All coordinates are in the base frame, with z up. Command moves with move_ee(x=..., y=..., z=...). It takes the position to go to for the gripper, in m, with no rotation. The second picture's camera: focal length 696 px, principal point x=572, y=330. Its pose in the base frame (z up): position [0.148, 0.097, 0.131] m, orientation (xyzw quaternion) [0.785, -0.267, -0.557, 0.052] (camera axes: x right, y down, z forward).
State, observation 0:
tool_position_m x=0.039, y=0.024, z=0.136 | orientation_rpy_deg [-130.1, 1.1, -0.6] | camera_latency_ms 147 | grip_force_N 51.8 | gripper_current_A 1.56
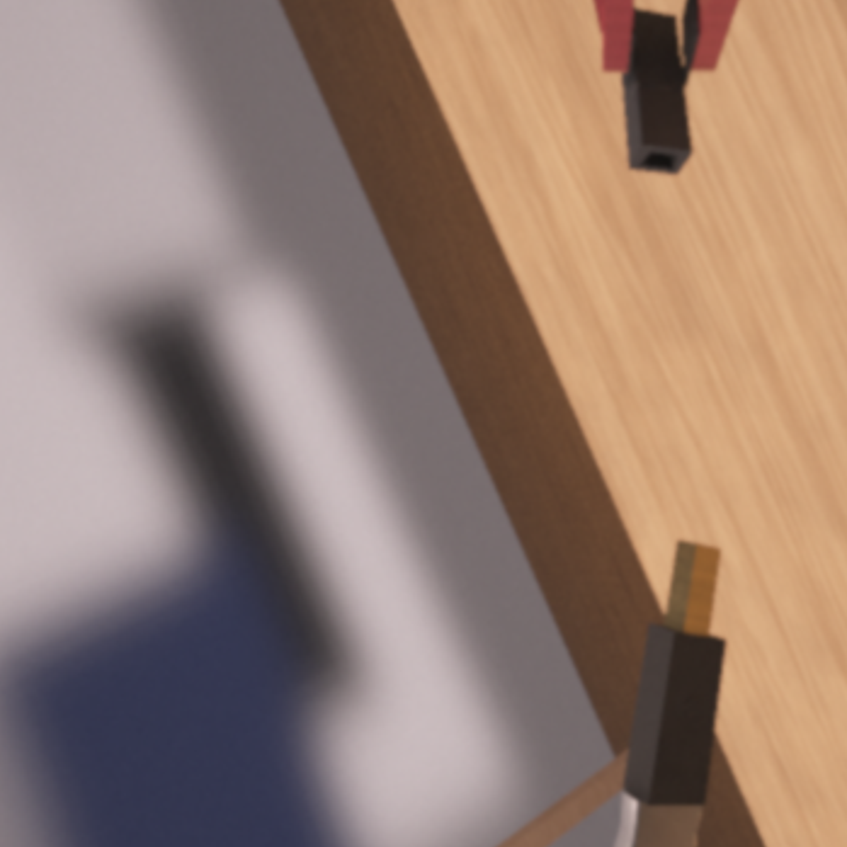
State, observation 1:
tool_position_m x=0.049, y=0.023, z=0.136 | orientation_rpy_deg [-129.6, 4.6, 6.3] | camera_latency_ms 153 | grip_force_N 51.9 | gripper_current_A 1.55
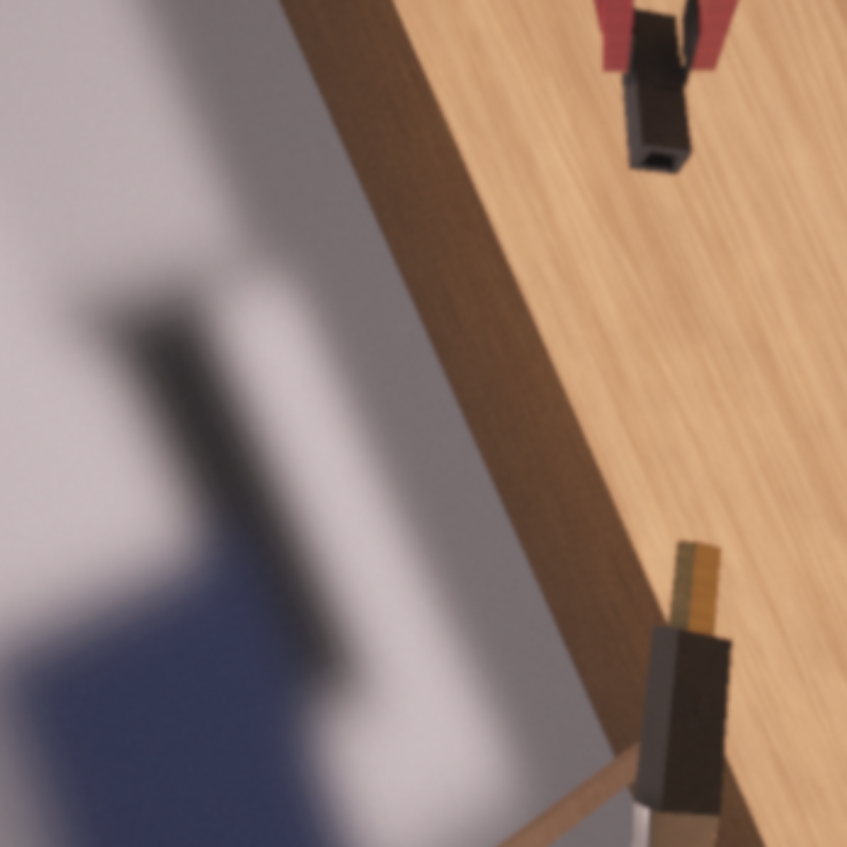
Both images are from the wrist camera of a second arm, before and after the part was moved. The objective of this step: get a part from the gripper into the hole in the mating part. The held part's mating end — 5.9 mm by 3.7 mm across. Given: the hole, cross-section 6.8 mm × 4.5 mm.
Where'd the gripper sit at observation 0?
x=0.039, y=0.024, z=0.136

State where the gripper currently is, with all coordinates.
x=0.049, y=0.023, z=0.136
